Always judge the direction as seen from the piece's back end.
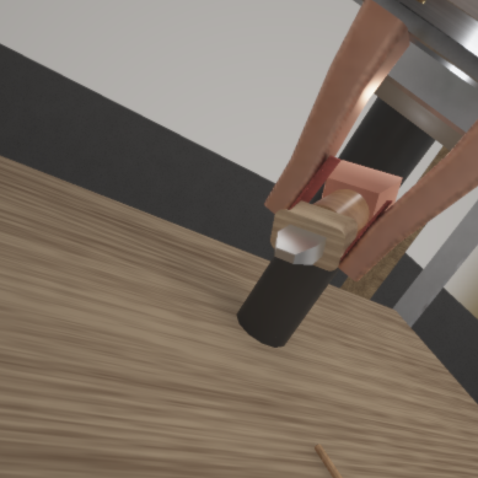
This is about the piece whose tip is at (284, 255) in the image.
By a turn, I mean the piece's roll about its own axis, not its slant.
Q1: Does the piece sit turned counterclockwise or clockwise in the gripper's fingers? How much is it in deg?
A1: Clockwise, 21°

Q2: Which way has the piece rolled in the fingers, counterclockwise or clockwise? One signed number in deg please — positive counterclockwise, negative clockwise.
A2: -21
